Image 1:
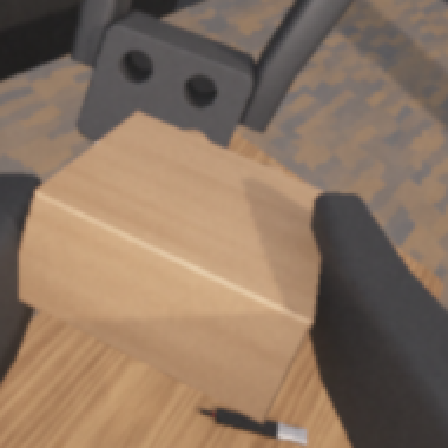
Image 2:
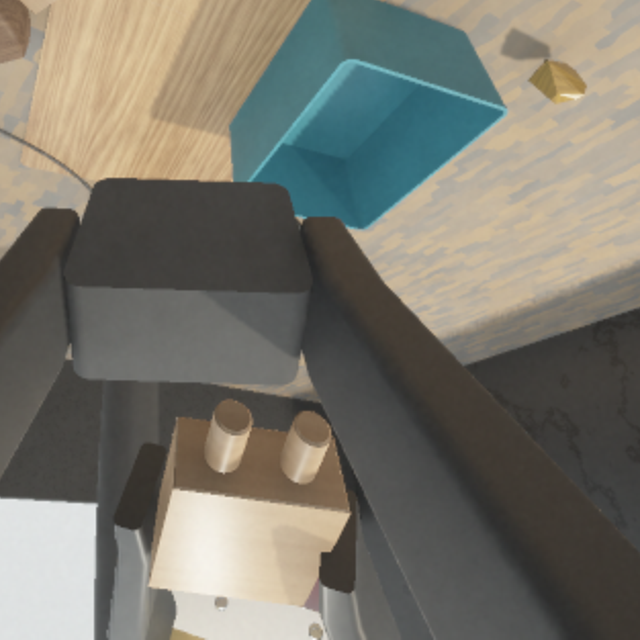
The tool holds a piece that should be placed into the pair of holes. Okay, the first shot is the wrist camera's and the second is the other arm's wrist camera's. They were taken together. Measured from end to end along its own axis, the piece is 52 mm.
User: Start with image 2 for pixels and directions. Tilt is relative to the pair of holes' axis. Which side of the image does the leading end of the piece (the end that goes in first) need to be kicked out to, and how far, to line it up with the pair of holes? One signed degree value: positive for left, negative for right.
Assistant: 8°

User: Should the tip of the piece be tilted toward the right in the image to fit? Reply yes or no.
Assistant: no

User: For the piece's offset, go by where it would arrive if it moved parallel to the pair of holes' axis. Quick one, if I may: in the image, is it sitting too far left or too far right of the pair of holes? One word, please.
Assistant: right

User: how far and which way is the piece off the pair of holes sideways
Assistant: 18.9 mm right

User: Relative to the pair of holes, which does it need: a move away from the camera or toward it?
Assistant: toward

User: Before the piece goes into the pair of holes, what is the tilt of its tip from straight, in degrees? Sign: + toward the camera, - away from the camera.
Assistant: -2°

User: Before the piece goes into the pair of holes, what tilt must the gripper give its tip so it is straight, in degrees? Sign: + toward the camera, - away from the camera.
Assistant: +2°

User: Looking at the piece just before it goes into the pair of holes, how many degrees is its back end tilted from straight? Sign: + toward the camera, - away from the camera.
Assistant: +2°
